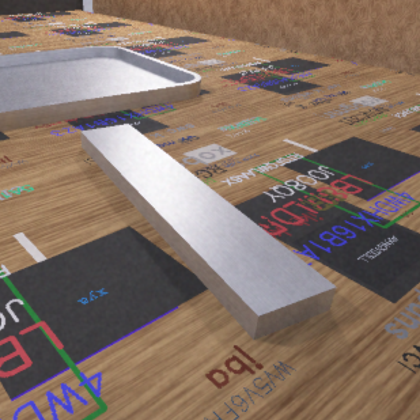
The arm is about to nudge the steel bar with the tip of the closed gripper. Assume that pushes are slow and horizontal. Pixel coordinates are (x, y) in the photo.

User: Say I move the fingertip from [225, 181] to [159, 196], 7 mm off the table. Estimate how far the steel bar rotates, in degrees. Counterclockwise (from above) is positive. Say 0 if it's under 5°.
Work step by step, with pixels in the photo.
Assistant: In the photo, it goes mostly left.
The center of mass is at [169, 195].
The push's line passes through the center of mass.
Pushing left, through the center of mass, slides it with almost no turn.
Answer: 0
